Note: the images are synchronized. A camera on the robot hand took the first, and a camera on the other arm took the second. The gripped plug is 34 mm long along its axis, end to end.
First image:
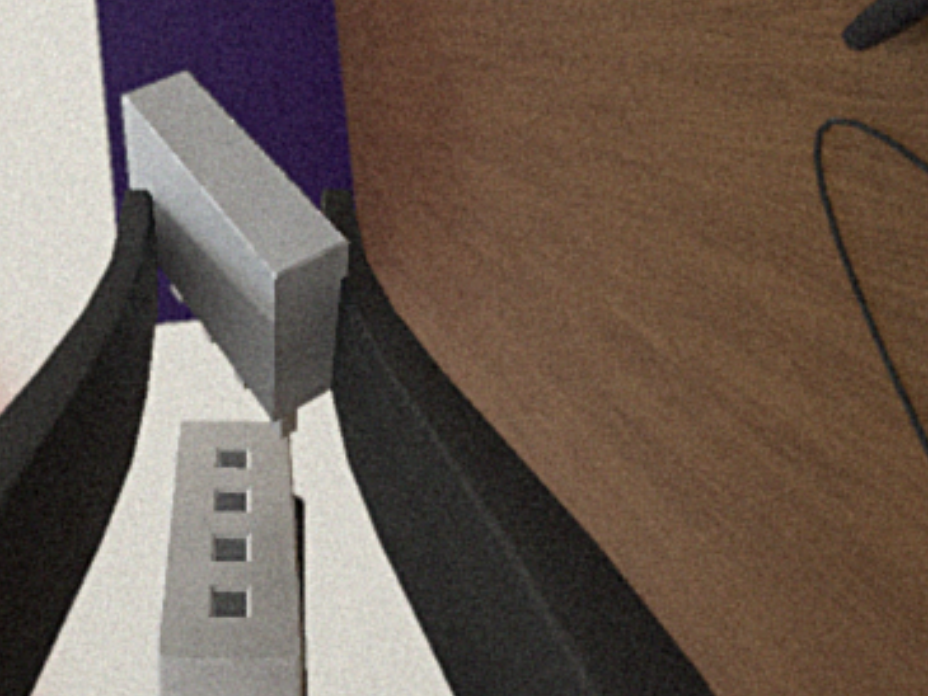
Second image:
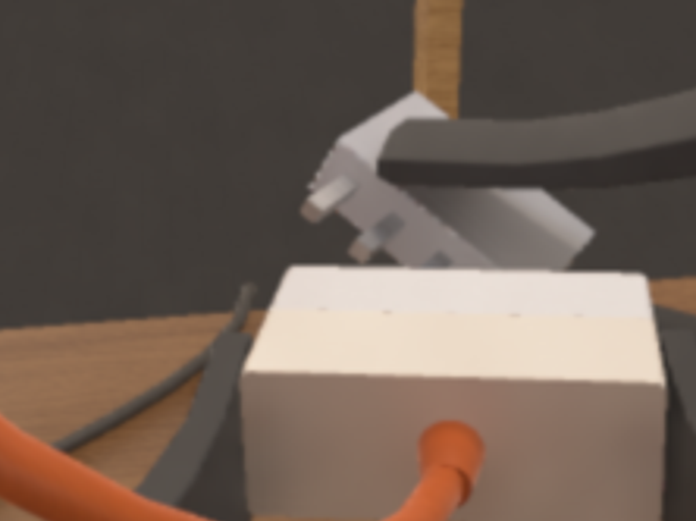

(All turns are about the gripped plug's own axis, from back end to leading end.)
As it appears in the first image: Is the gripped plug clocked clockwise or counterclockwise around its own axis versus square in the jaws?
Counterclockwise
